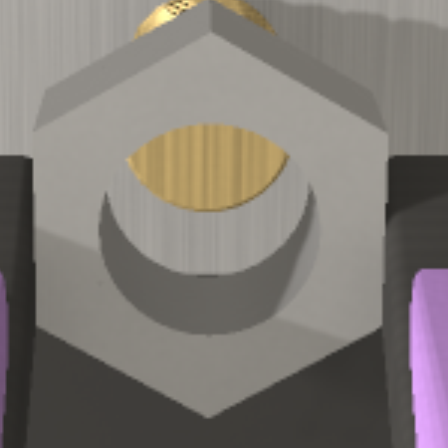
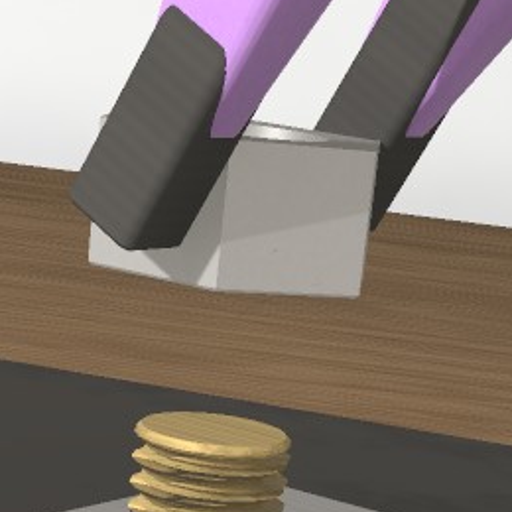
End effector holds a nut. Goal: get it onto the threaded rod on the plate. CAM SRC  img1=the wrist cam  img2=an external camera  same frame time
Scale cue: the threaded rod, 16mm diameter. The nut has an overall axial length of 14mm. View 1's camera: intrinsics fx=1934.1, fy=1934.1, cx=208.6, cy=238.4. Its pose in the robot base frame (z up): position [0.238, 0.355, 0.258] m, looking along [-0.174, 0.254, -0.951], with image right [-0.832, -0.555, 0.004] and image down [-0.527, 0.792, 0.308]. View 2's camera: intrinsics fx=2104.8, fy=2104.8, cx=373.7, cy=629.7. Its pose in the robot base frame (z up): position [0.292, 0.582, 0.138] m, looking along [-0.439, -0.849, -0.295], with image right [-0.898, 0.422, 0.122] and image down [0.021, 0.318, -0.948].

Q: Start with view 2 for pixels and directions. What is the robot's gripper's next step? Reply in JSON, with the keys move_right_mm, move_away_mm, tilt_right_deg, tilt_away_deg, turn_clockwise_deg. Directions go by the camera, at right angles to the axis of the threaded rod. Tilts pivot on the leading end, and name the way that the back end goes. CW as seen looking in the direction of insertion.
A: {"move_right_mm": 0.0, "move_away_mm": 0.0, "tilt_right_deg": 0, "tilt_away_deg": 0, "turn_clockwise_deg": 0}
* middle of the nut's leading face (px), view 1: [208, 180]
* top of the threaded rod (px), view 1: [207, 130]
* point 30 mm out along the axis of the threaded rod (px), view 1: [208, 234]
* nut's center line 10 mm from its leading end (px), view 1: [209, 216]
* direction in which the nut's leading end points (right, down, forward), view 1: [-0.01, -0.31, 0.95]
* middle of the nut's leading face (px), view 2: [230, 271]
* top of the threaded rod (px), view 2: [214, 428]
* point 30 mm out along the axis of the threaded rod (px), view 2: [245, 121]
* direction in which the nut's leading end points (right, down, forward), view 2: [-0.12, 0.95, 0.29]
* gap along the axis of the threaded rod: 15.7 mm
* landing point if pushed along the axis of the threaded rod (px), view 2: [214, 428]
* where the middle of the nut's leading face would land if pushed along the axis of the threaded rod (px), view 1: [207, 130]
